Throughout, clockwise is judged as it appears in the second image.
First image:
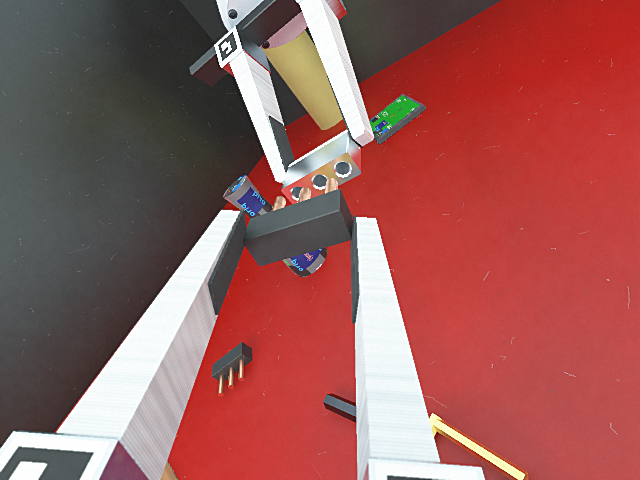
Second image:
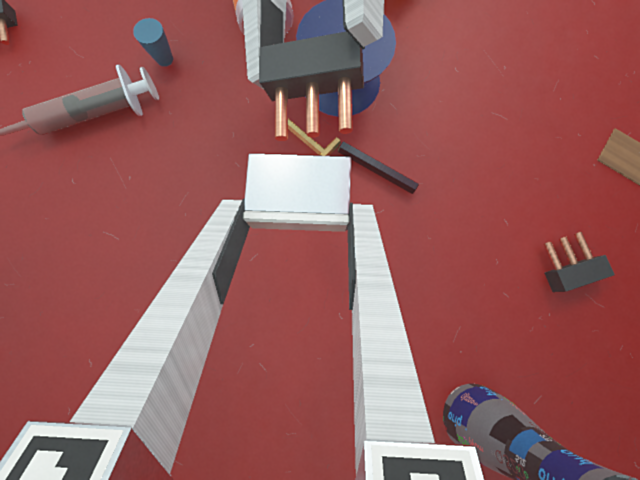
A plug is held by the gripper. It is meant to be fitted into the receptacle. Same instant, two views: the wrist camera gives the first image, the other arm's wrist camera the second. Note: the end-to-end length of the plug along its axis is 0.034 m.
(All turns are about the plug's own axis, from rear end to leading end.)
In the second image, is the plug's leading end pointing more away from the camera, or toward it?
Toward
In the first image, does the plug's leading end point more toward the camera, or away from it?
Away
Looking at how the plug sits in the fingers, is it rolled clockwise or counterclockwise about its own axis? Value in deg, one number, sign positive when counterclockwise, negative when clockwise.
-24
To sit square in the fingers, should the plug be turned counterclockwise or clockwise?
Counterclockwise
